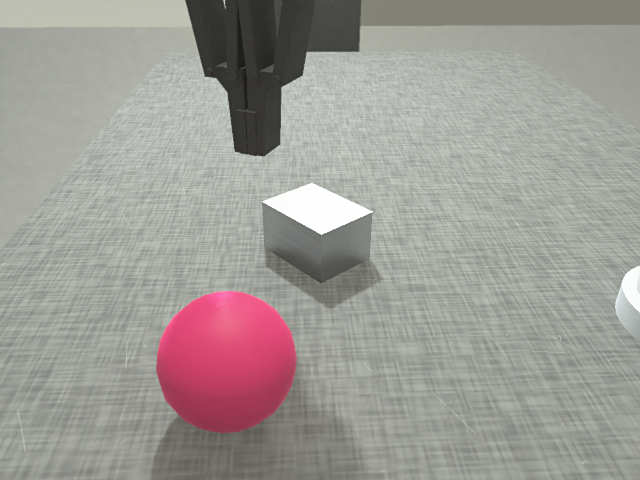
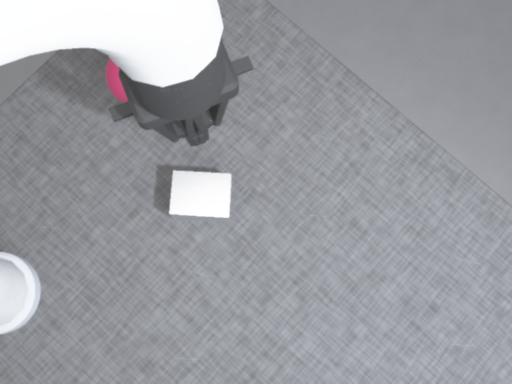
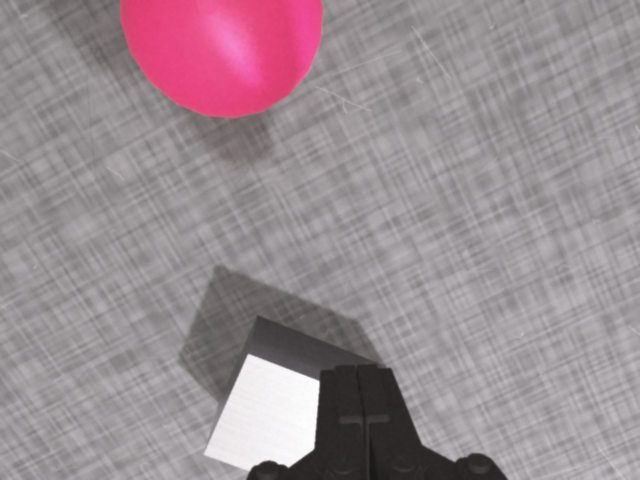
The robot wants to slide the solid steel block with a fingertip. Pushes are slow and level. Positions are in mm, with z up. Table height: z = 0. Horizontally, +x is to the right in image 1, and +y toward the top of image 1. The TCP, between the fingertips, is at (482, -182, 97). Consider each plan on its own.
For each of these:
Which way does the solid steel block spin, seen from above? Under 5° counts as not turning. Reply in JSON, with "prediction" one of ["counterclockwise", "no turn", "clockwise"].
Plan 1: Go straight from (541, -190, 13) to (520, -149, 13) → {"prediction": "no turn"}
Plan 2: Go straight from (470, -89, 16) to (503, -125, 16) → {"prediction": "no turn"}
